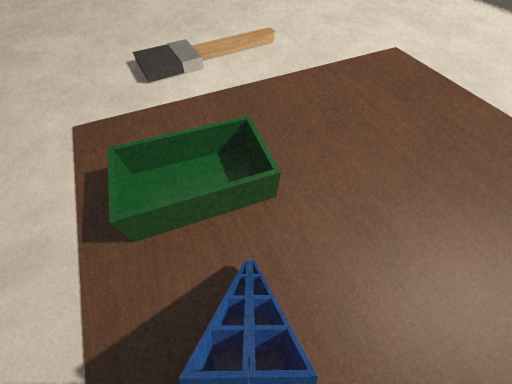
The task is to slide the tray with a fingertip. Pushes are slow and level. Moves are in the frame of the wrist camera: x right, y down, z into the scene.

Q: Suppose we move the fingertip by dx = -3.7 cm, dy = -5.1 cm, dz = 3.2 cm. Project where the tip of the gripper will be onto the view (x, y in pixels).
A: [203, 188]

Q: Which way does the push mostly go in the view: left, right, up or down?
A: up

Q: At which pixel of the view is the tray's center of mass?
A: [197, 176]

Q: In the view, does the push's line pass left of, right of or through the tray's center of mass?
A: Through it

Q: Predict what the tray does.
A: It slides along with almost no turn.
